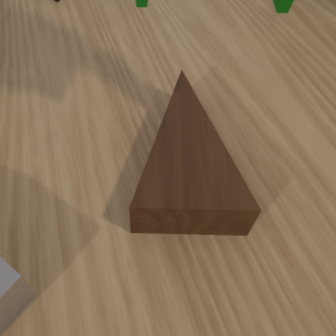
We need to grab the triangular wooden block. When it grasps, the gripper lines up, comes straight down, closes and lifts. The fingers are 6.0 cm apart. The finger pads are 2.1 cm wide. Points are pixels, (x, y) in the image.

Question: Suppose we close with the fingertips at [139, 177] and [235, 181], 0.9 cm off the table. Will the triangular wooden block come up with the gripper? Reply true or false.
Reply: true
